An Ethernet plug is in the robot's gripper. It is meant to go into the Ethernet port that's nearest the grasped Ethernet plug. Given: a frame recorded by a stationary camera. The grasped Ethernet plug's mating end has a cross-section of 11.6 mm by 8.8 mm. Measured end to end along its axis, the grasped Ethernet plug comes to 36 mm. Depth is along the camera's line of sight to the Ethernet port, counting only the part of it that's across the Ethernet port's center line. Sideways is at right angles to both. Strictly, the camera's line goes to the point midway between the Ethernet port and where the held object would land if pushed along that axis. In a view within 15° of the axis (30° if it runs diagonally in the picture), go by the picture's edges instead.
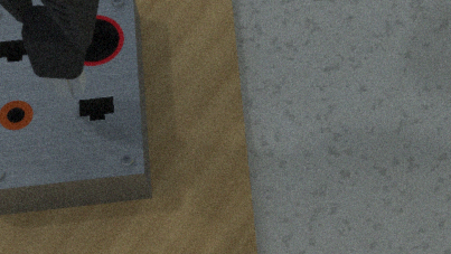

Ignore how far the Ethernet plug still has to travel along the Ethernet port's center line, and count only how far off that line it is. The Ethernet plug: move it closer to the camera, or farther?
Closer
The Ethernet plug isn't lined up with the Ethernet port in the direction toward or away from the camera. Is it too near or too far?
Too far
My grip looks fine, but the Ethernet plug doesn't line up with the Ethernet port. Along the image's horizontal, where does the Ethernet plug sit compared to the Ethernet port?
To the left of it.
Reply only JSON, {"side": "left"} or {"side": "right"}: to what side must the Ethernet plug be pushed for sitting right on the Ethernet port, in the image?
{"side": "right"}
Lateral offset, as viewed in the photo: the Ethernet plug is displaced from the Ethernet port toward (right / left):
Left
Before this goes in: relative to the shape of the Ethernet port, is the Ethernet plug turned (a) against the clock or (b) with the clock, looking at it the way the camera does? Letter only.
b
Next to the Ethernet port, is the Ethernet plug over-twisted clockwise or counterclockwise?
clockwise
